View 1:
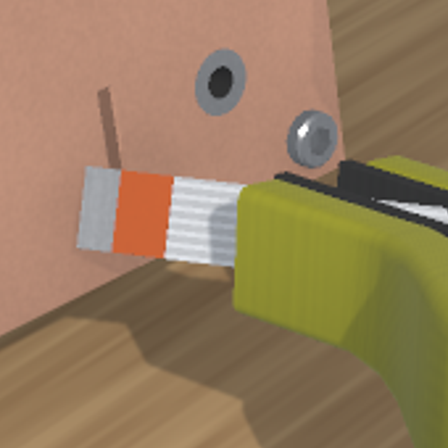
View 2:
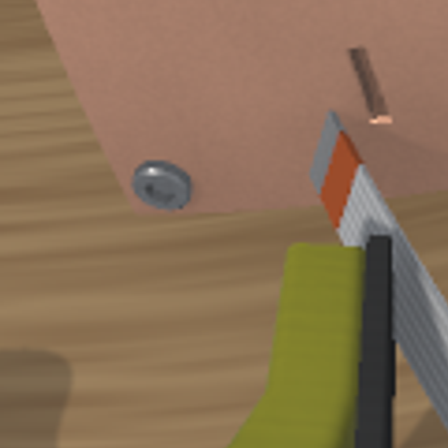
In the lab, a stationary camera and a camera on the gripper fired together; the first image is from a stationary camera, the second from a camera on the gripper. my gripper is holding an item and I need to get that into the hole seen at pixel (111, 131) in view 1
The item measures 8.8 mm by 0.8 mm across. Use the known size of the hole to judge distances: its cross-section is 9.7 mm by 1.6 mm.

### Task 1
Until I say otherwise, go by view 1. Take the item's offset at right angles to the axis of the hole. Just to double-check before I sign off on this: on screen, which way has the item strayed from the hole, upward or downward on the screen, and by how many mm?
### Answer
Downward, 9 mm
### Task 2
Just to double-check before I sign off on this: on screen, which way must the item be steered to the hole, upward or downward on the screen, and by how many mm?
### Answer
Upward, 9 mm
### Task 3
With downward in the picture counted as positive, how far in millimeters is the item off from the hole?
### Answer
+9 mm
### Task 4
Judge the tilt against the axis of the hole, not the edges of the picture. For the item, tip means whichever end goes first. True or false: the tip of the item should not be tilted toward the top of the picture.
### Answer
False
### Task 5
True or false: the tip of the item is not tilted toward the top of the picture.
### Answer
True
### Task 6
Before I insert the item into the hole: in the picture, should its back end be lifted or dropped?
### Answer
Dropped
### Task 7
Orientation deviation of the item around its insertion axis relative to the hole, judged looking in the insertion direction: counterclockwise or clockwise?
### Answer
clockwise
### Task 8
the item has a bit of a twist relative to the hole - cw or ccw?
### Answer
cw
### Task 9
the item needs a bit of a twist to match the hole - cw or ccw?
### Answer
ccw
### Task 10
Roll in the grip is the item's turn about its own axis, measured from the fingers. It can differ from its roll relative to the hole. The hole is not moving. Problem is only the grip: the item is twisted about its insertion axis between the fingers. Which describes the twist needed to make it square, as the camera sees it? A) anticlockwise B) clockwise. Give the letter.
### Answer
A
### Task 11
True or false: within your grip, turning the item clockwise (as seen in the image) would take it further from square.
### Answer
True
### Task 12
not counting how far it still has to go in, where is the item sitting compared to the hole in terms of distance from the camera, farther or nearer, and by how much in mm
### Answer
nearer, 2 mm
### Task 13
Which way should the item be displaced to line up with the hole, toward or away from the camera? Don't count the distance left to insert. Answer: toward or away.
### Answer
away
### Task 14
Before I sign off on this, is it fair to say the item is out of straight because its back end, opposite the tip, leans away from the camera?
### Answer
Yes
